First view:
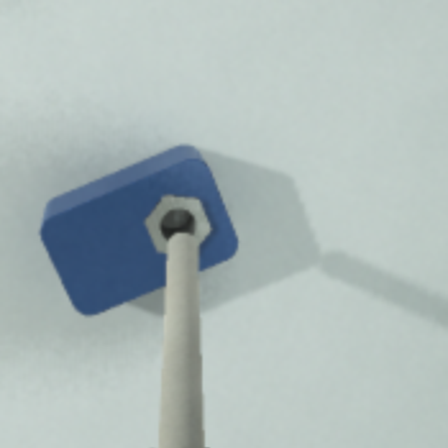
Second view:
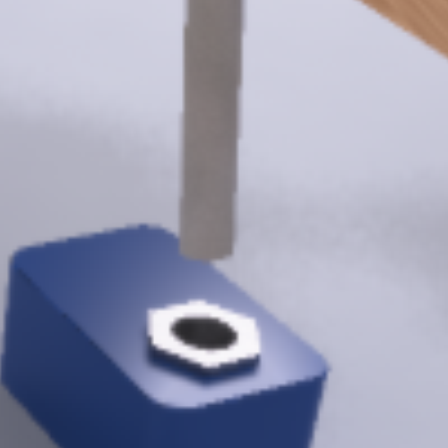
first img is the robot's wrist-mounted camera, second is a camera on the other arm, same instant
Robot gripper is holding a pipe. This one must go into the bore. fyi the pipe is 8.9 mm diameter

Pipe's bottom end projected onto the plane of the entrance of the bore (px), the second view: [192, 332]
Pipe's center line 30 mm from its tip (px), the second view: [212, 76]

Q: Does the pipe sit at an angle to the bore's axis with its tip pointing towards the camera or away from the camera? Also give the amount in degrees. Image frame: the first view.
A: Towards, 4 degrees

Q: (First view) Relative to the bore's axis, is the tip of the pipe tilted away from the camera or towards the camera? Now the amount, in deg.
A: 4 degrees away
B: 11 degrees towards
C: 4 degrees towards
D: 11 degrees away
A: C
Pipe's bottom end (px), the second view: [206, 249]
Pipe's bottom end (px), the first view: [182, 246]
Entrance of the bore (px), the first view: [178, 225]
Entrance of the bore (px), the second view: [203, 332]

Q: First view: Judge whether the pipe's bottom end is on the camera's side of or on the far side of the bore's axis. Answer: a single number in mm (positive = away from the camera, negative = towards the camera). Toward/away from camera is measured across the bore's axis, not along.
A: 1.9
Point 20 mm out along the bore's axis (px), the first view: [184, 243]
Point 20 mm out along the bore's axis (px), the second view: [221, 230]

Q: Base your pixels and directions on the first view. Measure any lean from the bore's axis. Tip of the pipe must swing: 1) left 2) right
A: 1
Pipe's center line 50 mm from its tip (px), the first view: [182, 321]
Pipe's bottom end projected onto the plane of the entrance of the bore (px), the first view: [178, 232]

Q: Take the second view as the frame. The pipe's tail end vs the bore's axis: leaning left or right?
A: Left
